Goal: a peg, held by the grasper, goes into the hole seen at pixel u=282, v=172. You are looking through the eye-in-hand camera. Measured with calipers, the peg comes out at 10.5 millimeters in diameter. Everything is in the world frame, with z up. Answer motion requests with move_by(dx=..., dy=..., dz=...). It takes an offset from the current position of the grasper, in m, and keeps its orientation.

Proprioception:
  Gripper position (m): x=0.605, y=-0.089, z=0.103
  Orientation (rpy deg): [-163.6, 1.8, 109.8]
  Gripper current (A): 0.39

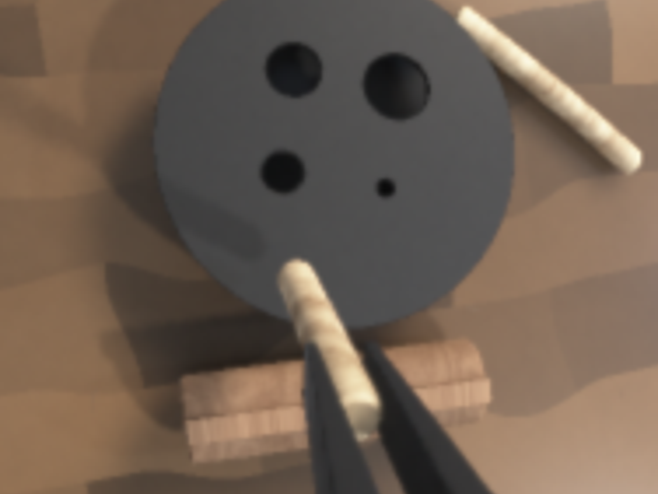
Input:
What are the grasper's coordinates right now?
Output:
x=0.605, y=-0.089, z=0.103
